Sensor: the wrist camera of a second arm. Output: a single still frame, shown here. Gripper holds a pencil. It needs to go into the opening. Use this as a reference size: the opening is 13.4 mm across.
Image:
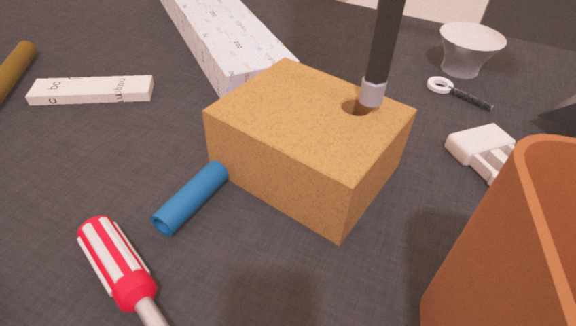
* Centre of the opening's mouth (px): (356, 106)
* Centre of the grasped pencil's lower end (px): (370, 102)
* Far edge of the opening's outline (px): (358, 98)
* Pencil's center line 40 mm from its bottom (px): (388, 15)
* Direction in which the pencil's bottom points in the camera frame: [-0.04, 0.75, 0.67]
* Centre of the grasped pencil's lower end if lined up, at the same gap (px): (357, 100)
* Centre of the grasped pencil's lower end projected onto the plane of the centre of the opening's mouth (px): (368, 108)
